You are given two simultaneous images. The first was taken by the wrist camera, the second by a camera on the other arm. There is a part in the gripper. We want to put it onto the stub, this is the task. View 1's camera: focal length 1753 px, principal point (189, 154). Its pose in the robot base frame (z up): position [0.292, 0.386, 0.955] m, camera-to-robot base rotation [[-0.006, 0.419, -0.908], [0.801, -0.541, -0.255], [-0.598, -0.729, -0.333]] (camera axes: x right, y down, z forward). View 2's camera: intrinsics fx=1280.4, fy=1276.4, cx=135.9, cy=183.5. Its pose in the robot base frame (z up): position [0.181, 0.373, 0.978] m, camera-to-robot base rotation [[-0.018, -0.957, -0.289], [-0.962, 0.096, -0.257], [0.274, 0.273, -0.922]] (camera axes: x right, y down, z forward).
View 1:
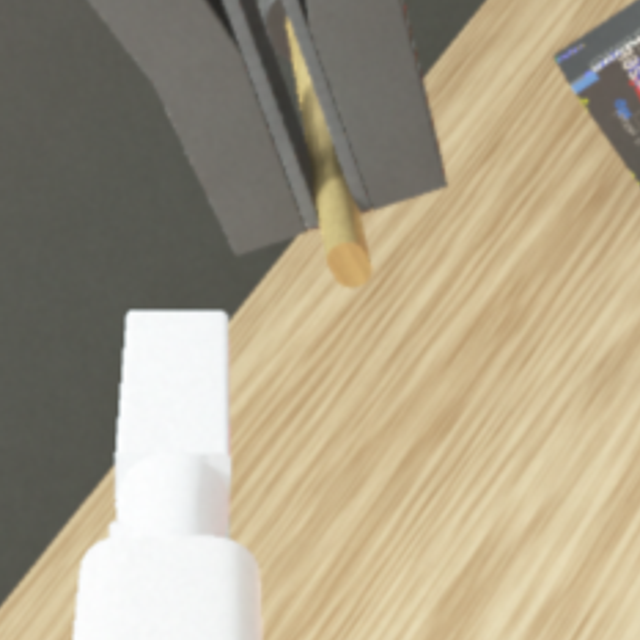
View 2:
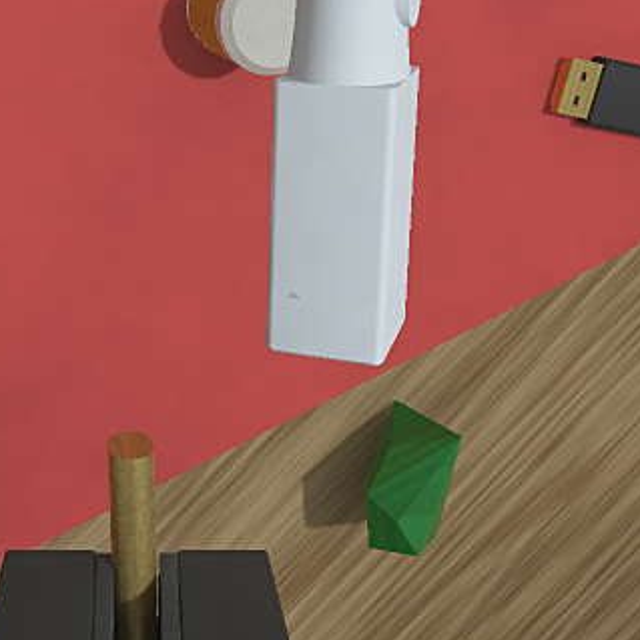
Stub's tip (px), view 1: (349, 265)
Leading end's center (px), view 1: (177, 359)
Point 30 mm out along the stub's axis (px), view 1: (379, 422)
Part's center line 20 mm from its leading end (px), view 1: (174, 475)
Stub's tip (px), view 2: (130, 445)
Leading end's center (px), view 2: (337, 335)
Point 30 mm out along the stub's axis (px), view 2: (121, 144)
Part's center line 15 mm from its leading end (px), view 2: (344, 178)
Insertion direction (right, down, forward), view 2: [0.03, 0.97, 0.26]
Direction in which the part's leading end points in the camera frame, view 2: [0.00, 0.97, 0.26]
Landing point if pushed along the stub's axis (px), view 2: (335, 453)
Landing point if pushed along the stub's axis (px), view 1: (177, 300)

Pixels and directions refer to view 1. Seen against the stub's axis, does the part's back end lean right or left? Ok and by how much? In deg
1° left

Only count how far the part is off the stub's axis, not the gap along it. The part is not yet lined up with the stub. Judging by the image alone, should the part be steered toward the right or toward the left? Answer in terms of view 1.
Toward the right

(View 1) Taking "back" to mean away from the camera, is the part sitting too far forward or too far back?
too far back

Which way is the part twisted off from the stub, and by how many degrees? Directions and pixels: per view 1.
Clockwise, 29°

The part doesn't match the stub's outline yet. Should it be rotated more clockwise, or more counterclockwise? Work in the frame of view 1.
It should be rotated more counterclockwise.

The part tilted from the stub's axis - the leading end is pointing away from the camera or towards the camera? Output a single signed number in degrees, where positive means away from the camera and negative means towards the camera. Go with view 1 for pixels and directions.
0

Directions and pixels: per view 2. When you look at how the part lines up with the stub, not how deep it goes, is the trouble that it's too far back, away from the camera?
No

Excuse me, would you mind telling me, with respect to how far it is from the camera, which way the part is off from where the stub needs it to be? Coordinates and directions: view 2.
Too near the camera
